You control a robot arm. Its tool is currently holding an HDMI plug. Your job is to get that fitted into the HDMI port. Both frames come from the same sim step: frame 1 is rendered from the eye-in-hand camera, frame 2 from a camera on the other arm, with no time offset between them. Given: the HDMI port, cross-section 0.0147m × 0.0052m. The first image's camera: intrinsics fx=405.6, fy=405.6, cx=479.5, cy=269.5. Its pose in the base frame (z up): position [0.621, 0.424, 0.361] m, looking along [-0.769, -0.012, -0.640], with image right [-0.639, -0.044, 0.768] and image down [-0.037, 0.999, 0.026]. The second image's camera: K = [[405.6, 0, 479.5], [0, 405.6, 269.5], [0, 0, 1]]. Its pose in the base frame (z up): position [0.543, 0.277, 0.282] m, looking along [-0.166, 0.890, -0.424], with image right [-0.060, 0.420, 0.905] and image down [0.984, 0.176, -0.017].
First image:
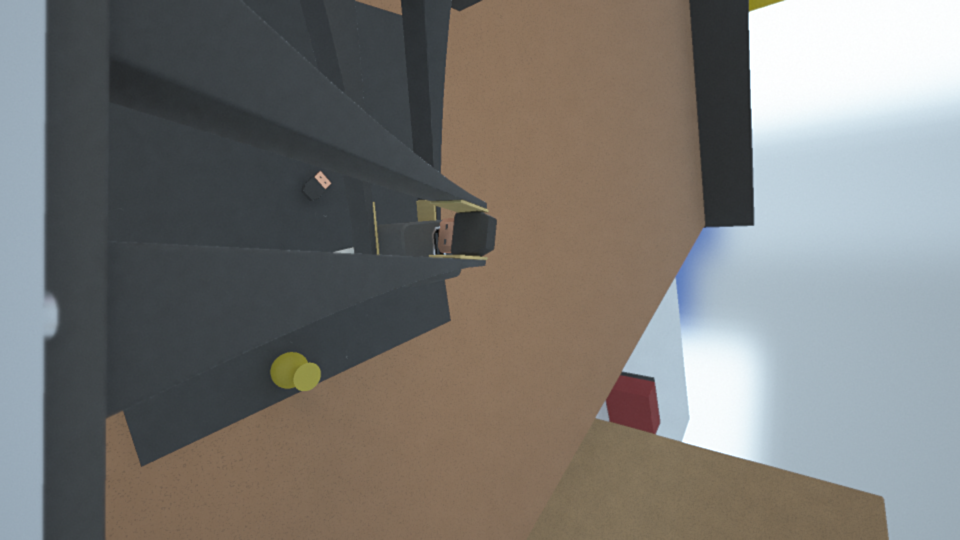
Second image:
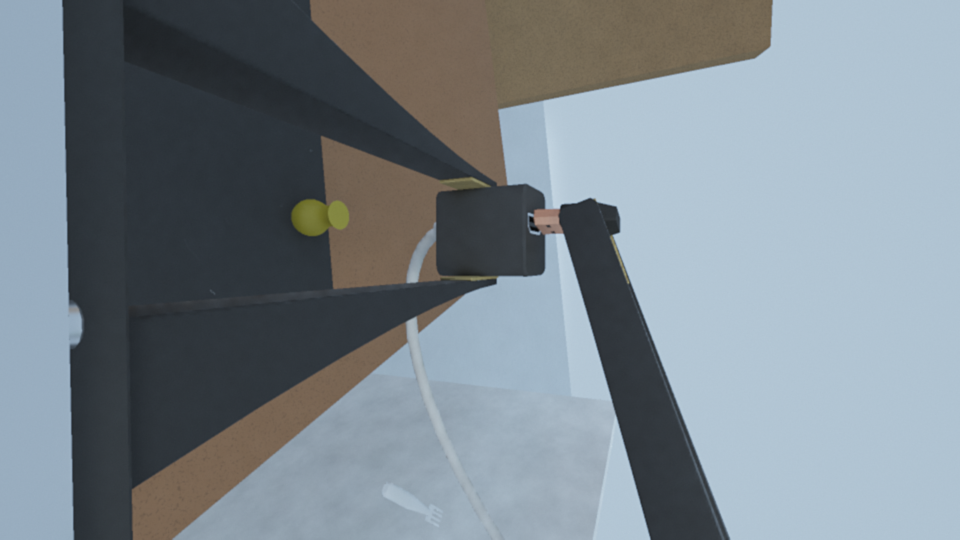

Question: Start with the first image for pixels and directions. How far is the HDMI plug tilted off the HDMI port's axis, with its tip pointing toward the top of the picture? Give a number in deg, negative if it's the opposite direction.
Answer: 0
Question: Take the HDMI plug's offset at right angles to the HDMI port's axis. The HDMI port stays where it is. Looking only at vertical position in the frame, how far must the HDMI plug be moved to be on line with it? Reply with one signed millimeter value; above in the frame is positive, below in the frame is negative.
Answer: -4.5 mm
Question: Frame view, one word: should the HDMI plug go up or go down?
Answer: down
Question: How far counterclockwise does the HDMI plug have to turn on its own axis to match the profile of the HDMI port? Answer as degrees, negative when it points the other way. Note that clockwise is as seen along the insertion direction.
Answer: 16
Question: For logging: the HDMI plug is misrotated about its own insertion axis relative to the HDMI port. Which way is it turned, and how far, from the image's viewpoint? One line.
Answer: clockwise 16 degrees
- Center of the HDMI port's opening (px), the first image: [438, 246]
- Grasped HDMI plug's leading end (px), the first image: [442, 235]
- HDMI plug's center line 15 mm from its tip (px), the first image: [469, 234]
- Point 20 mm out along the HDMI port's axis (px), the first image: [474, 245]
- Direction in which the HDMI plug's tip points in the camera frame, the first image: [-0.76, -0.03, 0.65]
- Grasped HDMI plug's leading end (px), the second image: [539, 223]
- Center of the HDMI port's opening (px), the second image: [534, 224]
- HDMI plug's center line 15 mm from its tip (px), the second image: [583, 221]
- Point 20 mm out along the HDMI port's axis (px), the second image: [591, 222]
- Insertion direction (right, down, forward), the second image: [-0.91, 0.00, 0.42]
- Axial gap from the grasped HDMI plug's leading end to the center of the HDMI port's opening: 3.0 mm
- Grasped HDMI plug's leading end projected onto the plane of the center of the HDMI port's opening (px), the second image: [531, 224]
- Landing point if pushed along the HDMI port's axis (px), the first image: [437, 235]
